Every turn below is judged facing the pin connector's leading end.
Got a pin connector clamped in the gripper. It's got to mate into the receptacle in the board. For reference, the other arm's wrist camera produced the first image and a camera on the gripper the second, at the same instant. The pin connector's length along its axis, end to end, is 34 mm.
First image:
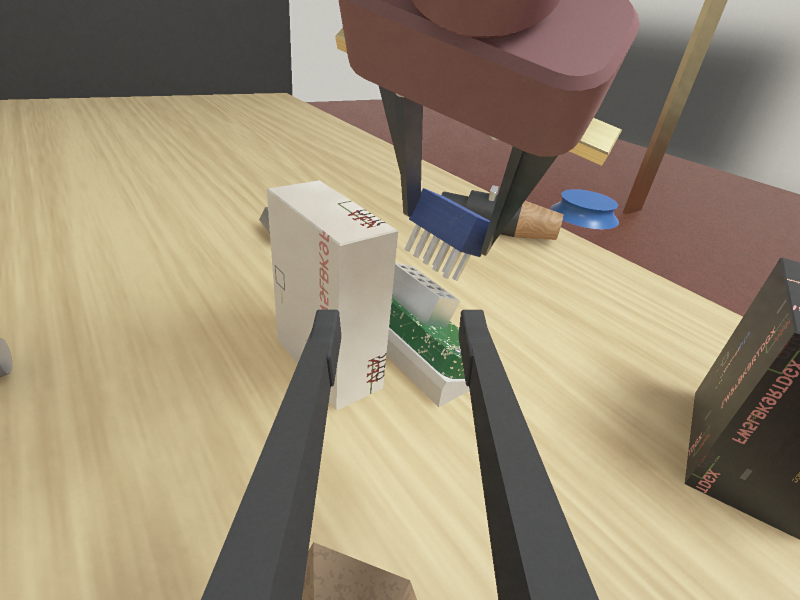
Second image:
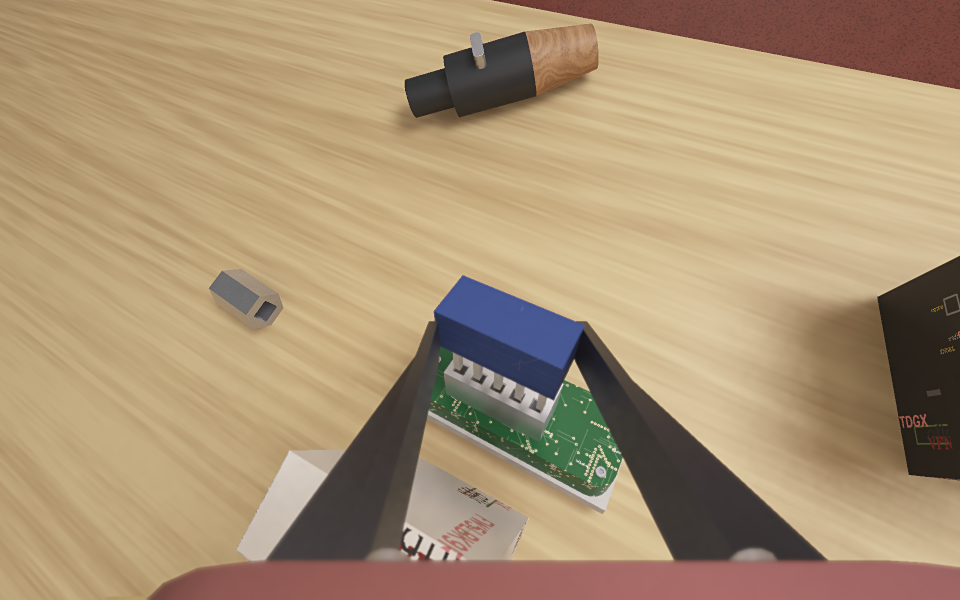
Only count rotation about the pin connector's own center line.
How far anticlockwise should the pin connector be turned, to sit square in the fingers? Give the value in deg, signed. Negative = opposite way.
-29
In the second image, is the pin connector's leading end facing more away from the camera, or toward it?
away
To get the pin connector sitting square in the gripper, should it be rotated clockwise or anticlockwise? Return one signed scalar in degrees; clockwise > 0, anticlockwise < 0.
29
